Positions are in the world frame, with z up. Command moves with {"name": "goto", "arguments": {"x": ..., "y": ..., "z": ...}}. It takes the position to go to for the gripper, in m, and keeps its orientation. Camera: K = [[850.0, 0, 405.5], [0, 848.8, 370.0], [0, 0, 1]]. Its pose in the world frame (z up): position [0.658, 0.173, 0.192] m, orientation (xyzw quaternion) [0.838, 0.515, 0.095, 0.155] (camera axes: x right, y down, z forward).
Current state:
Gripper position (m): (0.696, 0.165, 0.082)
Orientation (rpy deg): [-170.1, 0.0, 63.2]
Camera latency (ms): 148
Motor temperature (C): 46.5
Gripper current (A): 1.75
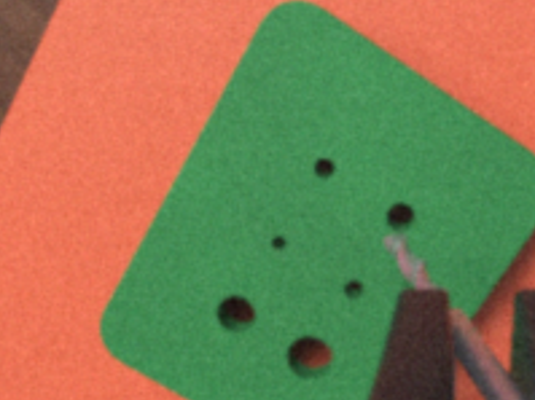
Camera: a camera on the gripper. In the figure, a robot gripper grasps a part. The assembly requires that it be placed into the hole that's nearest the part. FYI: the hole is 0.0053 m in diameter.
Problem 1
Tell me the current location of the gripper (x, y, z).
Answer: (0.696, 0.165, 0.082)
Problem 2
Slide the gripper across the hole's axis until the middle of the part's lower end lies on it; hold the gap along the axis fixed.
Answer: {"name": "goto", "arguments": {"x": 0.695, "y": 0.166, "z": 0.082}}
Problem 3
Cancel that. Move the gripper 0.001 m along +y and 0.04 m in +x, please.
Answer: {"name": "goto", "arguments": {"x": 0.736, "y": 0.166, "z": 0.082}}
